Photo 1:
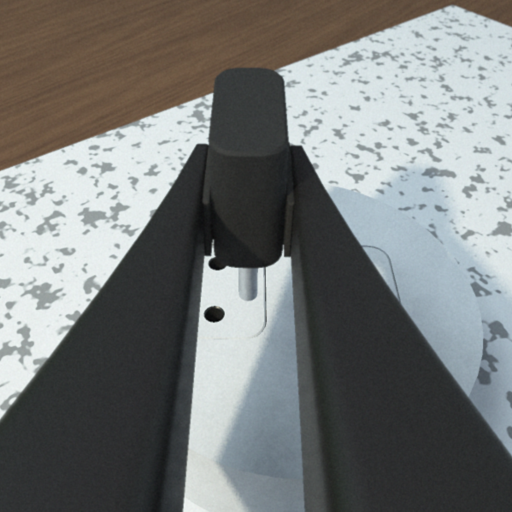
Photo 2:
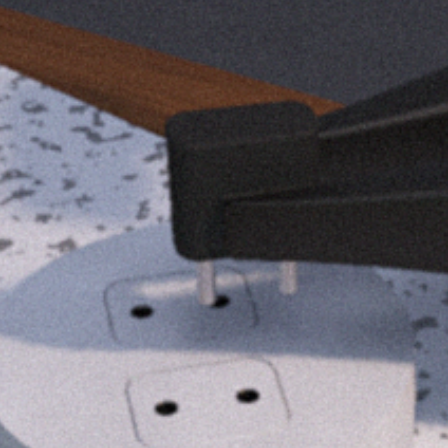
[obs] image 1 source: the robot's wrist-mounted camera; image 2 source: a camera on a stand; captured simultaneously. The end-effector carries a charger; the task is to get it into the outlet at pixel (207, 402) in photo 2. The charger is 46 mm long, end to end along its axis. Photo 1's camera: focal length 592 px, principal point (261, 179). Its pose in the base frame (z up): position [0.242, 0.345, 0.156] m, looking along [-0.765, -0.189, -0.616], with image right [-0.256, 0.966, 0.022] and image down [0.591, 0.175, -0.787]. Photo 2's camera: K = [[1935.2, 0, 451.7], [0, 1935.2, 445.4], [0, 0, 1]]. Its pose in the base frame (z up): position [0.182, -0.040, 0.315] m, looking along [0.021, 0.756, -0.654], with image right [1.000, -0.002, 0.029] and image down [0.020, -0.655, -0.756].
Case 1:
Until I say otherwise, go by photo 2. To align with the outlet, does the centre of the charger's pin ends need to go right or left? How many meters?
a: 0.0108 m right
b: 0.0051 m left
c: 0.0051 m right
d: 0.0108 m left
d
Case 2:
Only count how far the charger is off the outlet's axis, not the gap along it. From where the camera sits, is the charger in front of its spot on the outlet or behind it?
behind
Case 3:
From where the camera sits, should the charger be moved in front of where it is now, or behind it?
in front
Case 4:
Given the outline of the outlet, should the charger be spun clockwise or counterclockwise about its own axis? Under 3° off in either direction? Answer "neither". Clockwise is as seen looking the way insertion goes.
neither
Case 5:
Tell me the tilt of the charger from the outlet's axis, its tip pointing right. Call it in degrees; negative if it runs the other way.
-0.7
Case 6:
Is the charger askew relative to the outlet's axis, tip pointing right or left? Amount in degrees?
left, 0.7°
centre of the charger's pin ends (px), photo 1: (248, 265)
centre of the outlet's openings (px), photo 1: (216, 287)
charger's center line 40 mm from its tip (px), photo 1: (249, 130)
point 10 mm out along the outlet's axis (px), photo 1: (215, 263)
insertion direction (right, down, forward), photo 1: [-0.02, 0.79, 0.62]
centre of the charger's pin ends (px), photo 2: (248, 295)
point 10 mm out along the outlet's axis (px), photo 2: (204, 368)
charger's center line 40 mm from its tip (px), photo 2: (242, 145)
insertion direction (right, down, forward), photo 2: [-0.03, 0.76, 0.65]
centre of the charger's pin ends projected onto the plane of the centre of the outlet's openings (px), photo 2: (251, 370)
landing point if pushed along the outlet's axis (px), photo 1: (247, 322)
